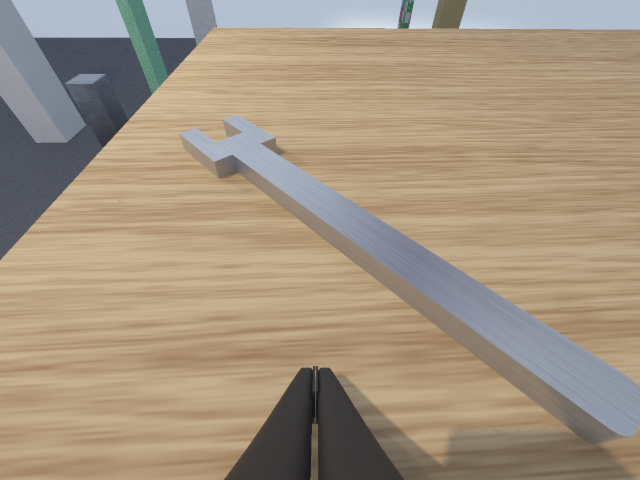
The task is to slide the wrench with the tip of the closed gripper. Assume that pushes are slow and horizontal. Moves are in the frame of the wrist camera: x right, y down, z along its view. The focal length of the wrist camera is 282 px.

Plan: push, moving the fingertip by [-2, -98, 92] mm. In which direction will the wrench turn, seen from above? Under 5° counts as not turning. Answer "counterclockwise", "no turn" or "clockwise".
no turn
